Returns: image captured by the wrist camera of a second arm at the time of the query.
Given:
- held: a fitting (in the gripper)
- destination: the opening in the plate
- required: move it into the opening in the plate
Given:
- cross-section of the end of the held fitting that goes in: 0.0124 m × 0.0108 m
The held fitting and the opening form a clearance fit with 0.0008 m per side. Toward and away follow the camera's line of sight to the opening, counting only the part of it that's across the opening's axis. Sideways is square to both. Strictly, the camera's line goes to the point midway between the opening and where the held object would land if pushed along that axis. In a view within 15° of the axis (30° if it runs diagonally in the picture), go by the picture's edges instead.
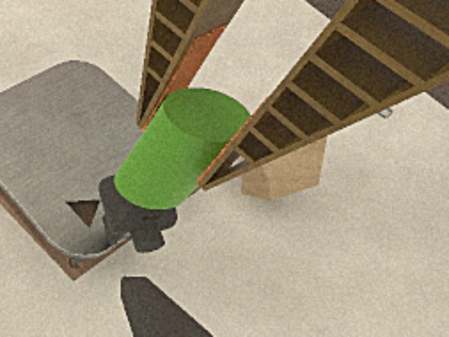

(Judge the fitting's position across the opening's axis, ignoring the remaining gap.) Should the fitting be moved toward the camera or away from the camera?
away from the camera
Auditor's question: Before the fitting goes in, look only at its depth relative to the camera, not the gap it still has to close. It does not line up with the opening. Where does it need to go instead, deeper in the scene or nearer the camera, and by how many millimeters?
Deeper in the scene, 6.8 mm
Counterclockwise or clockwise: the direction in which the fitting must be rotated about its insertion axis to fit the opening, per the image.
counterclockwise
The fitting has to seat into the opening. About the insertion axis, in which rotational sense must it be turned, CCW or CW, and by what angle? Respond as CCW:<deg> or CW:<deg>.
CCW:27.2
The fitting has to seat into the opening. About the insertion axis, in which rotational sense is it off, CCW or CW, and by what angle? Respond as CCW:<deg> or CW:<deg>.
CW:27.2
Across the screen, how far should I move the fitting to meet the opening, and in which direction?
13.9 mm to the left
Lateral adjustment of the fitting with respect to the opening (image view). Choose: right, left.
Left
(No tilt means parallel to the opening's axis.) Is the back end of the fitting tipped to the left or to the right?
right
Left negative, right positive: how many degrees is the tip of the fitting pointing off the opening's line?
-6.4°
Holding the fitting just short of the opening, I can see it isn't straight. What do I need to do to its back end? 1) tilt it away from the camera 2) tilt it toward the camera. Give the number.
2
